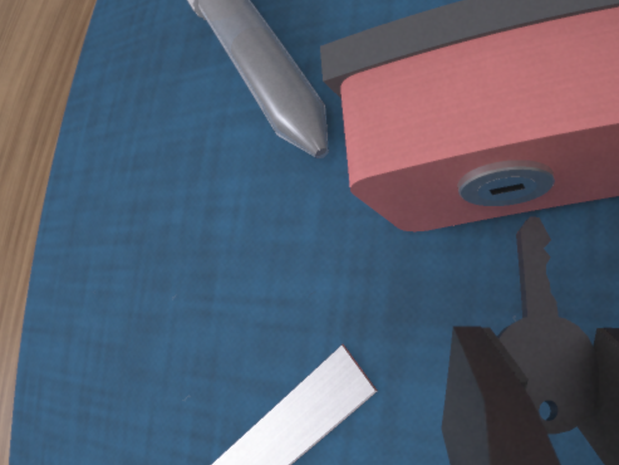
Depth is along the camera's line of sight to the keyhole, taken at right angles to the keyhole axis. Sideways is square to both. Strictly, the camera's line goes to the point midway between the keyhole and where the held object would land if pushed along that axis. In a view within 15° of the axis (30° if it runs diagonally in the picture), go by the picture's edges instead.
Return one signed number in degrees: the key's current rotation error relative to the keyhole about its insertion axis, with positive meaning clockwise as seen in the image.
30
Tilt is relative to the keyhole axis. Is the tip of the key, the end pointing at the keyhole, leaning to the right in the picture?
Yes
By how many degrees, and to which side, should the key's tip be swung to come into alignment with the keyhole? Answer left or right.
3 degrees, left
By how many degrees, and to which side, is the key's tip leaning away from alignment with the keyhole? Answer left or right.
3 degrees, right
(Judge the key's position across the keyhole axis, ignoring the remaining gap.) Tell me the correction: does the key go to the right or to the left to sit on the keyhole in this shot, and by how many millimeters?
To the left, 4.2 millimeters
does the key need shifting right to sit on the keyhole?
no
